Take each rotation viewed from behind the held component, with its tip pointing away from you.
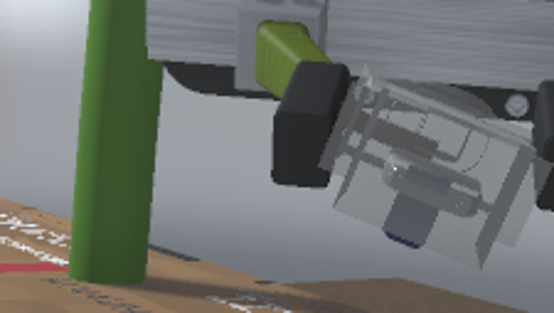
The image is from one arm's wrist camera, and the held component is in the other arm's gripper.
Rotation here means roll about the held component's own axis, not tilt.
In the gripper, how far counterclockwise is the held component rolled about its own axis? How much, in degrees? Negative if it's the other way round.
+17.5
